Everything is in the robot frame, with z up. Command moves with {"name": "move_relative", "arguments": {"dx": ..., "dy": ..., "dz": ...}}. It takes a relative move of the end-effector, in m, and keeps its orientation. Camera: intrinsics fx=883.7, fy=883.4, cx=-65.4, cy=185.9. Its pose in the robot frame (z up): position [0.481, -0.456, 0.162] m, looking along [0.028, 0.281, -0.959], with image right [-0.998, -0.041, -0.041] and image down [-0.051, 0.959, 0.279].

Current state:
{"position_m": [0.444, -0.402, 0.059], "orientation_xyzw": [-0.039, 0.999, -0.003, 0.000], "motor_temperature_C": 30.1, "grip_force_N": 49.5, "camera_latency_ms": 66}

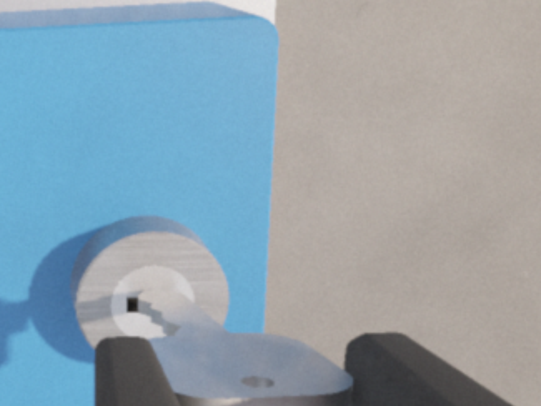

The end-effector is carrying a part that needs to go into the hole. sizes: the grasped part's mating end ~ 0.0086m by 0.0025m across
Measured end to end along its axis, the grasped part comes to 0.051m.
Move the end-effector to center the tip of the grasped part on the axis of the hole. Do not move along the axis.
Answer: {"name": "move_relative", "arguments": {"dx": 0.000, "dy": 0.002, "dz": 0.000}}

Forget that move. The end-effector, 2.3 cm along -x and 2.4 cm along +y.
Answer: {"name": "move_relative", "arguments": {"dx": -0.023, "dy": 0.024, "dz": 0.000}}
